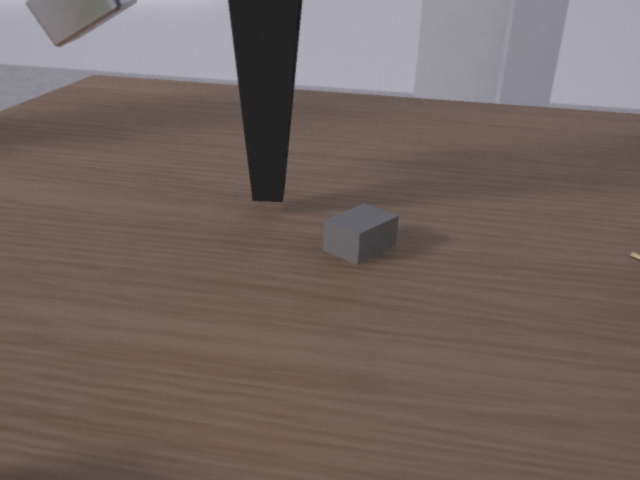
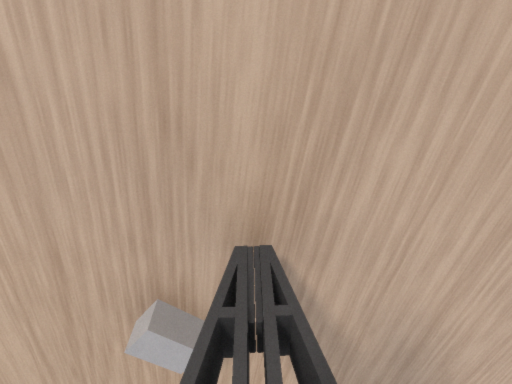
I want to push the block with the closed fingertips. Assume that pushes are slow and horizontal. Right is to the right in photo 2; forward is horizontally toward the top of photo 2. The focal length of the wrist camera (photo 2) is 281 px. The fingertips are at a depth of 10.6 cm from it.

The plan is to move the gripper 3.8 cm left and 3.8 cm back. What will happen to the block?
It slides, and turns counterclockwise by about 40° (seen from above).
